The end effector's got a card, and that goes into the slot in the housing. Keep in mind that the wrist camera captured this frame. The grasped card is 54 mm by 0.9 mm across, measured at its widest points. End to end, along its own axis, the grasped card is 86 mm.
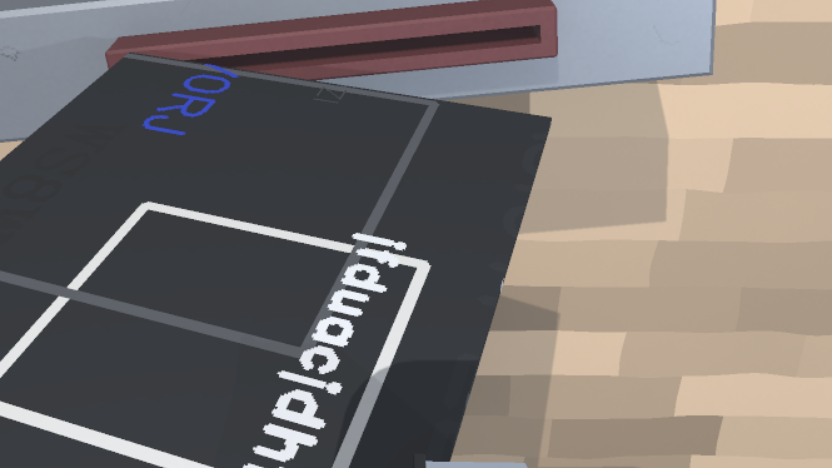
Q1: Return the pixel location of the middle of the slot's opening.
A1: [330, 54]

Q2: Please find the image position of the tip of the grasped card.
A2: [324, 84]

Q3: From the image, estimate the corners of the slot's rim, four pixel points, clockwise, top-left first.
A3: [123, 66], [540, 24], [541, 43], [127, 83]

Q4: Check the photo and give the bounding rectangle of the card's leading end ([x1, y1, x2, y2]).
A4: [139, 52, 539, 121]

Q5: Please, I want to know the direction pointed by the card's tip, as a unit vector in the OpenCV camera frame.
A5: [0.33, -0.51, 0.79]

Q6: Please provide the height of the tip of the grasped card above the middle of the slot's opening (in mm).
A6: 12 mm

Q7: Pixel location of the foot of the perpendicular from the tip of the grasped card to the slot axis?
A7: [325, 87]

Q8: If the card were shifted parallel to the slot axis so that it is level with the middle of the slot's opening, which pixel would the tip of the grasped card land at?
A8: [329, 52]

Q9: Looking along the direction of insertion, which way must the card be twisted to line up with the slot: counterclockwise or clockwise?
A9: counterclockwise

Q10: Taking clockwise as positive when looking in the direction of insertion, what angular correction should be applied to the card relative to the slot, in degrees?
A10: -6°

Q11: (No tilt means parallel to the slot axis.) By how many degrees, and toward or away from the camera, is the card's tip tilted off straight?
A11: 13 degrees, toward the camera.

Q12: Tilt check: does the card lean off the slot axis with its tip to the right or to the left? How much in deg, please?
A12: Right, 17°

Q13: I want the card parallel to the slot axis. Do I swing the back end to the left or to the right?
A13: Right

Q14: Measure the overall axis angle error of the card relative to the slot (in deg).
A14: 21°
